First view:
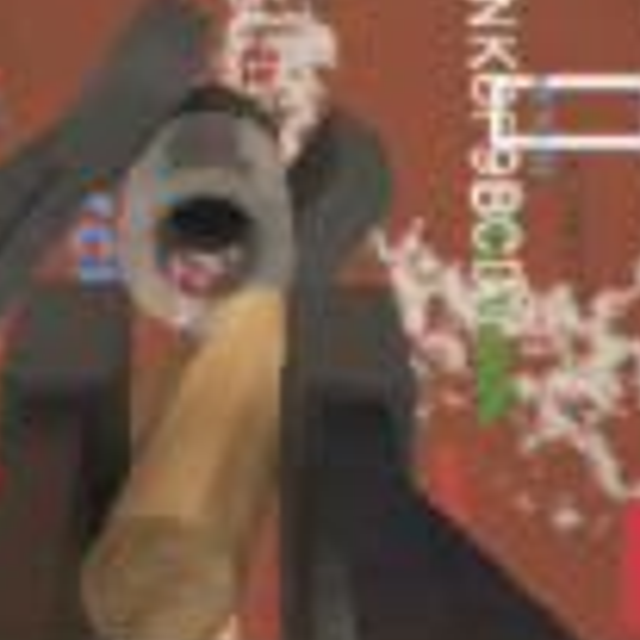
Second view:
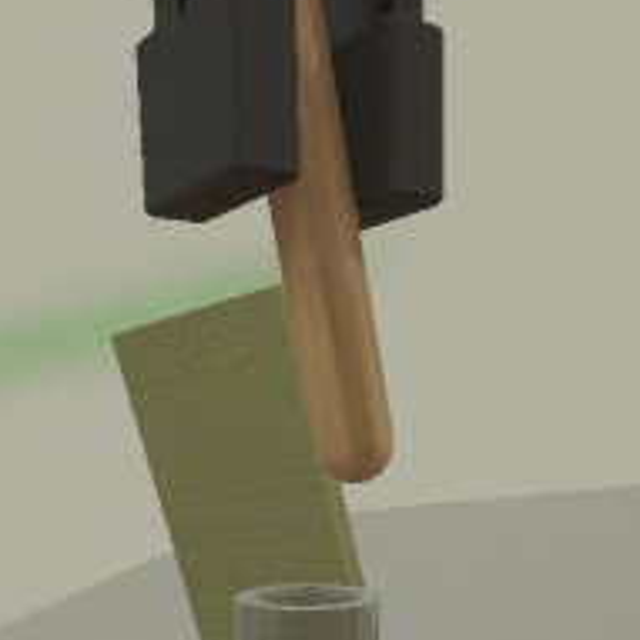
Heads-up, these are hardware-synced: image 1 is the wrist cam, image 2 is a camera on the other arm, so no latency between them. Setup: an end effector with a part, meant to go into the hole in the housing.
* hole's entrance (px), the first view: [206, 251]
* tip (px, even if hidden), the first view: [269, 327]
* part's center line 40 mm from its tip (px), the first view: [177, 543]
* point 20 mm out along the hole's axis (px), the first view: [204, 353]
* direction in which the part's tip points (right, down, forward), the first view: [0.11, -0.18, 0.98]
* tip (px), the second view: [360, 482]
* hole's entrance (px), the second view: [307, 596]
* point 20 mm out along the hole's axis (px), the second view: [307, 376]
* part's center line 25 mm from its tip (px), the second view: [310, 198]
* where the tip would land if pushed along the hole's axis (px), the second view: [359, 594]
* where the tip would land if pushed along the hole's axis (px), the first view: [265, 275]
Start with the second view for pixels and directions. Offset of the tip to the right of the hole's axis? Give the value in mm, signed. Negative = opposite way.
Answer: +5
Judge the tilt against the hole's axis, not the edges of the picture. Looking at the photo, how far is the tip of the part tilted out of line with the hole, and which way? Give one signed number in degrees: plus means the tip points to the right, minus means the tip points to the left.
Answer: 11°
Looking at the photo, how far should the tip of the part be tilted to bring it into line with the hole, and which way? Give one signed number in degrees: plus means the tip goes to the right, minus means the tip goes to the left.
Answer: -11°
